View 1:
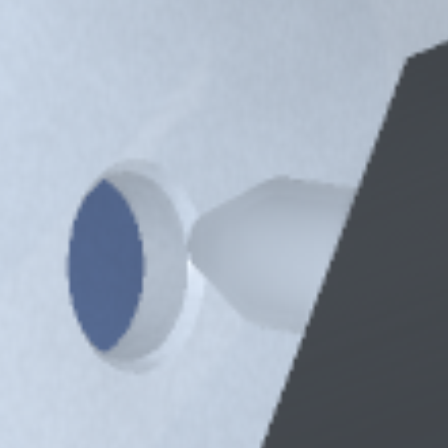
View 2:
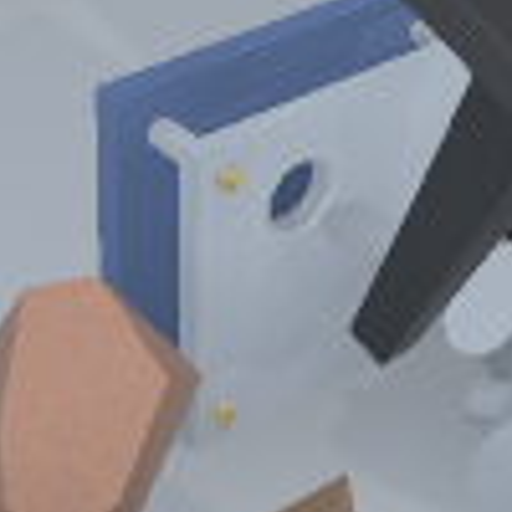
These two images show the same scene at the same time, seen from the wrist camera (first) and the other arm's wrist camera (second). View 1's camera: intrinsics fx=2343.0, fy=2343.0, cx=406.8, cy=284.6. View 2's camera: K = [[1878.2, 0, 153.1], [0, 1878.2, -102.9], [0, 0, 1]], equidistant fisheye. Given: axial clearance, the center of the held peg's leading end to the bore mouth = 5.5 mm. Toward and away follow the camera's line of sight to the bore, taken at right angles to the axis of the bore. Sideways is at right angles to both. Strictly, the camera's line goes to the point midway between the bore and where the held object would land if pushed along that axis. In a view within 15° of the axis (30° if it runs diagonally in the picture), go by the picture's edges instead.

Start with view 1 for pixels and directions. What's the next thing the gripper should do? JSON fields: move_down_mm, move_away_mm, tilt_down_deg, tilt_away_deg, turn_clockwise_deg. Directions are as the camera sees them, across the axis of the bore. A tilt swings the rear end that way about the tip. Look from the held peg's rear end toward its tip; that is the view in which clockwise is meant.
{"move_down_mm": 1.5, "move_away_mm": -0.1, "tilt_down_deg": -7, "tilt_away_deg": 5, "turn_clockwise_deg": 0}
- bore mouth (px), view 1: (139, 266)
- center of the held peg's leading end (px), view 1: (208, 241)
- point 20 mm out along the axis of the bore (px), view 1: (400, 266)
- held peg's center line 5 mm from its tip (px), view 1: (268, 251)
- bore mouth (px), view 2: (302, 198)
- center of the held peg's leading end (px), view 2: (330, 216)
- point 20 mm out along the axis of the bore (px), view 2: (388, 256)
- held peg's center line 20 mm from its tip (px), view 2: (414, 261)
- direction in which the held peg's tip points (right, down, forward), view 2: [-0.56, -0.20, 0.81]
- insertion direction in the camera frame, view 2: [-0.60, -0.33, 0.73]
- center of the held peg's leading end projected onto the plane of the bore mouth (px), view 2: (307, 201)
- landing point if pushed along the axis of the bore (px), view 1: (140, 242)
